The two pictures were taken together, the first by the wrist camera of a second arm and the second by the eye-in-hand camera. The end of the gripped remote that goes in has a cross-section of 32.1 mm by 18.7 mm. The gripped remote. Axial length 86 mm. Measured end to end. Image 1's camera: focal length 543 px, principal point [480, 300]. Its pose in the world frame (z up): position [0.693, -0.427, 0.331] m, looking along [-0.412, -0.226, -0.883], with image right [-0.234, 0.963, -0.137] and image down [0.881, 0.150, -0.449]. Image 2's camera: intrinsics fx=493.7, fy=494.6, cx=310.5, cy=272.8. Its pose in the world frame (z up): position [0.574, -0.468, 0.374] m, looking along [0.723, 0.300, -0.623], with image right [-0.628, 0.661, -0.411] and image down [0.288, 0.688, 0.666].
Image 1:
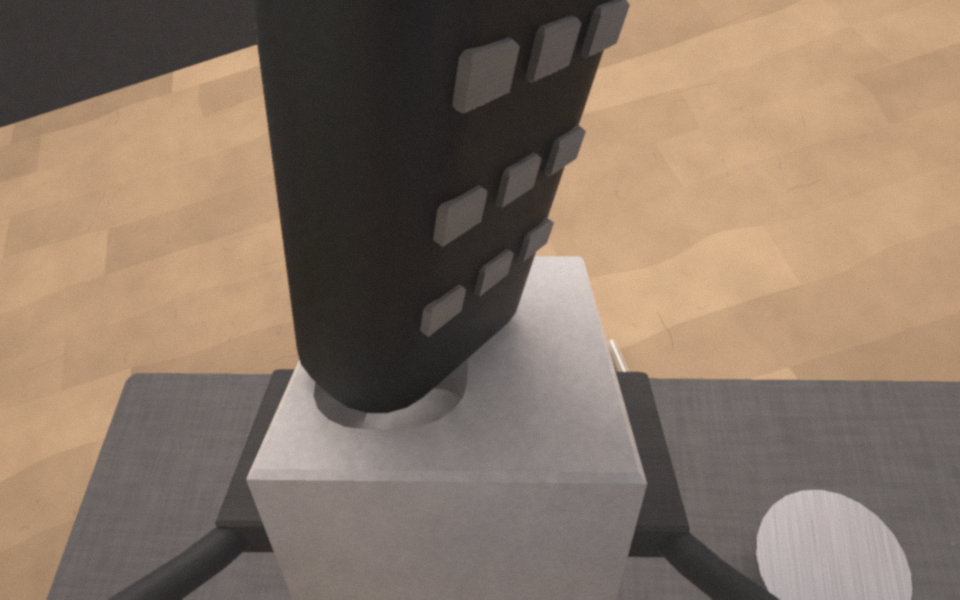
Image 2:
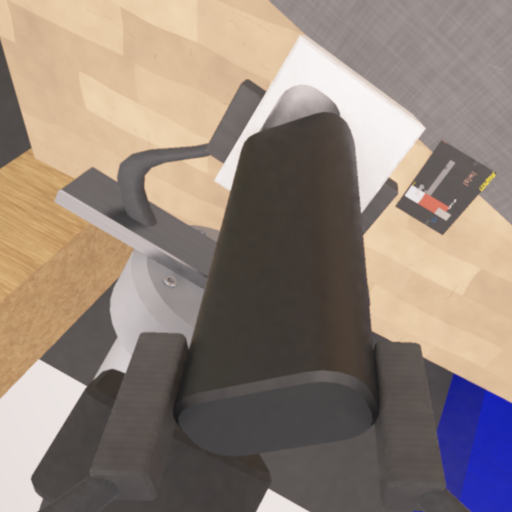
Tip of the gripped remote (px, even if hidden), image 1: [415, 321]
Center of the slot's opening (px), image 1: [400, 340]
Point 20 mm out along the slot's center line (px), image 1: [385, 209]
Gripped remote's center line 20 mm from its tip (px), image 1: [430, 205]
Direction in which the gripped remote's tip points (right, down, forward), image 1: [-0.17, 0.66, 0.73]
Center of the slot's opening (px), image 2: [291, 143]
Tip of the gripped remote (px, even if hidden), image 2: [298, 150]
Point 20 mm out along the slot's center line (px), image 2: [285, 159]
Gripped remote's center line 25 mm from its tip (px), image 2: [293, 200]
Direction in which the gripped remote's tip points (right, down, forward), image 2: [0.02, -0.67, 0.74]
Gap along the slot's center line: 3.4 mm
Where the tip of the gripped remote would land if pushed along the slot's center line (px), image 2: [298, 148]
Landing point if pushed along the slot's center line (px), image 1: [417, 341]

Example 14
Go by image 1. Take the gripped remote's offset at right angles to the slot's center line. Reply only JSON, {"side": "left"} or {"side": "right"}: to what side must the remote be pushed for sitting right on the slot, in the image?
{"side": "left"}

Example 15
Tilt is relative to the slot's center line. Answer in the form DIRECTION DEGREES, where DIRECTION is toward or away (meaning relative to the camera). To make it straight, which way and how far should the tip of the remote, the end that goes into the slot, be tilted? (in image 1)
toward 15

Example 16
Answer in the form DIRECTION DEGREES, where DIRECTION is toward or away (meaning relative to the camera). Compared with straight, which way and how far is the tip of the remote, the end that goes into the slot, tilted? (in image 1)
away 15

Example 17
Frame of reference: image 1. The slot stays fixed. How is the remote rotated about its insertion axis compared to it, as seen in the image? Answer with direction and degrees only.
clockwise 38 degrees

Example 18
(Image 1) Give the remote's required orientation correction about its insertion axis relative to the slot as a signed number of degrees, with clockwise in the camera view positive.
-38°

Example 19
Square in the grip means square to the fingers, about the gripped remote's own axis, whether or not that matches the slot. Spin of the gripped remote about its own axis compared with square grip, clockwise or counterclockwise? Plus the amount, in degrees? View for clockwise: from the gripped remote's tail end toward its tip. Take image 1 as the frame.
Counterclockwise, 21 degrees

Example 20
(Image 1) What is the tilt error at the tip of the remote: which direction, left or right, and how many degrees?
Left, 8°

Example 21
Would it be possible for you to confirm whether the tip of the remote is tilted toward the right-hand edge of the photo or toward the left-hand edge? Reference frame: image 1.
It is tilted toward the left-hand edge.

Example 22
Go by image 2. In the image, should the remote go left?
Yes

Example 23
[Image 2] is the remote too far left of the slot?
no
